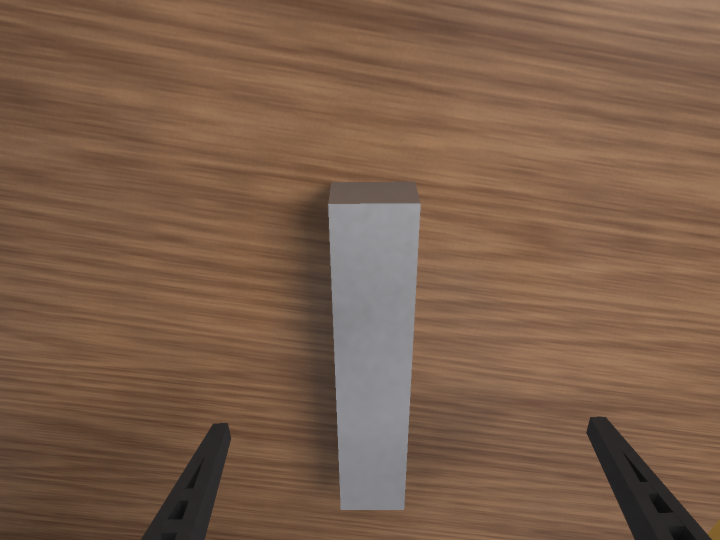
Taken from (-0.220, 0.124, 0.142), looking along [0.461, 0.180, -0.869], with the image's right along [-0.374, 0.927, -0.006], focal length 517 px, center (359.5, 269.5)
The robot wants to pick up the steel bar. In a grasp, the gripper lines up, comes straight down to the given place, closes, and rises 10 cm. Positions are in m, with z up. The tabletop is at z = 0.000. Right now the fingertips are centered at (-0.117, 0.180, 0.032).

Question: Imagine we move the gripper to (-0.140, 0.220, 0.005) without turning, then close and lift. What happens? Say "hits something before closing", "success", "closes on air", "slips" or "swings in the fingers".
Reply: hits something before closing
